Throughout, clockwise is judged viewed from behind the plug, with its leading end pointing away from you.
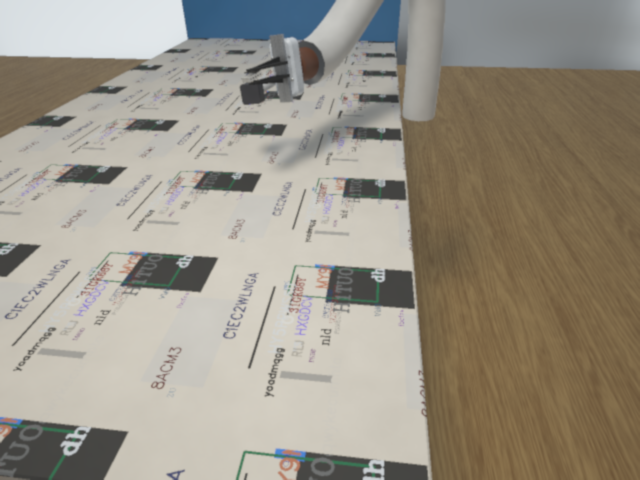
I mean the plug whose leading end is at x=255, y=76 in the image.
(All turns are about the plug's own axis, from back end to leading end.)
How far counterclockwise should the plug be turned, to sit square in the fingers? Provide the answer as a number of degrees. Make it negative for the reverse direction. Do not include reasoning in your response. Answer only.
+15

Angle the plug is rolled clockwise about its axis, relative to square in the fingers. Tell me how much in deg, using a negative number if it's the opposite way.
+15
